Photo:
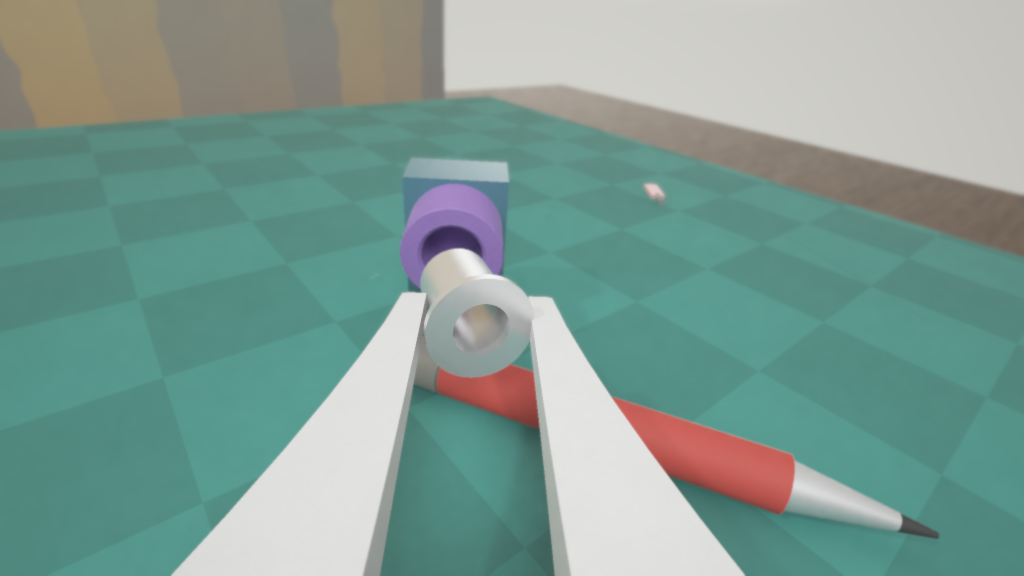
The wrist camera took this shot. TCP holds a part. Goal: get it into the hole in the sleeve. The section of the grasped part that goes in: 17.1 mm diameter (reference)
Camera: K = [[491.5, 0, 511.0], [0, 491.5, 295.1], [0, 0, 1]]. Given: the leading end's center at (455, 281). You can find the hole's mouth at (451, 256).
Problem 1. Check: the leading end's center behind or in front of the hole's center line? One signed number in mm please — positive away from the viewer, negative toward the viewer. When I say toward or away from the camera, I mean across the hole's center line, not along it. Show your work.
Leading end at (455, 281), hole at (451, 256)
Gap along the axis ≈ 24.3 mm
Pushed straight in, it lands at (460, 239)
Its miss has a component of 18.6 px toward the viewer
Scale that way ≈ 3.11 px/mm
Offset = 18.6 / 3.11 = 6.0 mm
Answer: -6.0
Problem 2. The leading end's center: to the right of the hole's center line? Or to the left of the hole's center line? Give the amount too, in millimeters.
1.7 mm right
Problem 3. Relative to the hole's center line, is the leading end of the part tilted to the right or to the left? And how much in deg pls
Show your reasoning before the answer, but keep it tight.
Leading end at (455, 281)
20 mm back along its center line: (476, 321)
If it were straight, that would be at (449, 329)
The difference has a component of 25.6 px to the right
At about 4.78 px/mm, that's 25.6 / 4.78 = 5.4 mm
Its rear end leans asin(5.4 / 20) = 16° that way, so its leading end points to the left
Answer: 16° left
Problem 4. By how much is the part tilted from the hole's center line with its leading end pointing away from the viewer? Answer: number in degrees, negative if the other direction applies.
+7
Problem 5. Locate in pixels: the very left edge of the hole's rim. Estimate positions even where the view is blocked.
(420, 252)
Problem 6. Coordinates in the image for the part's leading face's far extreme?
(452, 312)
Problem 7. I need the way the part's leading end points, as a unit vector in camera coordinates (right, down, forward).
[-0.32, -0.44, 0.84]
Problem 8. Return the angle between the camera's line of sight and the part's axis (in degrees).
28
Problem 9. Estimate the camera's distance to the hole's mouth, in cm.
14.5 cm
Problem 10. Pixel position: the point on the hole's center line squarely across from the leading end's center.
(445, 301)
